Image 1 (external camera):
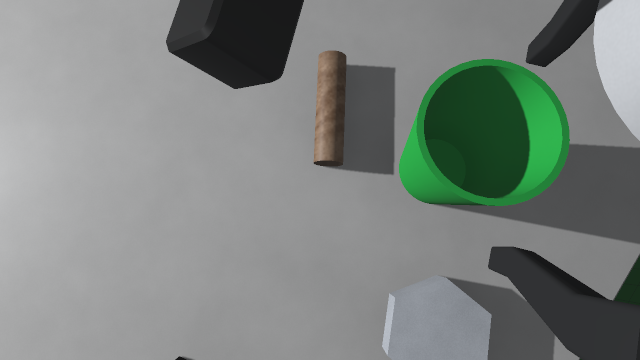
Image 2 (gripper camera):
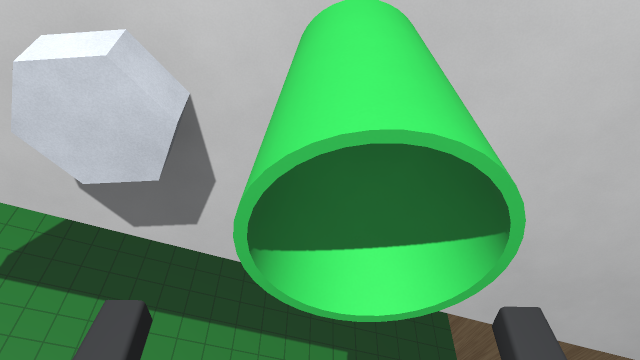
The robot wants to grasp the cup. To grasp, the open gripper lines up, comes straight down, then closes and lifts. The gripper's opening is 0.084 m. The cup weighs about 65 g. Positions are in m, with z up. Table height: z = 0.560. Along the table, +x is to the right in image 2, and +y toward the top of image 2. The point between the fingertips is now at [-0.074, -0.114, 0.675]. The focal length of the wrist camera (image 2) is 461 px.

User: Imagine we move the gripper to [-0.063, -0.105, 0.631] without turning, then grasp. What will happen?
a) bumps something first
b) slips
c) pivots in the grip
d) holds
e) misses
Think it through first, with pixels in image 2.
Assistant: Open fingertips: [223, 167] and [503, 171]
Their height above the table: 0.071 m
Way in: clear.
The fingers overlap it by 0.028 m from their tips.
Width at the pads: 0.069 m
Once gripped, the pads press on it about 10° from head-on.
Weight: about 65 g
Center of mass: [364, 127], 0.002 m horizontally from the middle of where it's gripped
The pads can hold that.
Answer: d
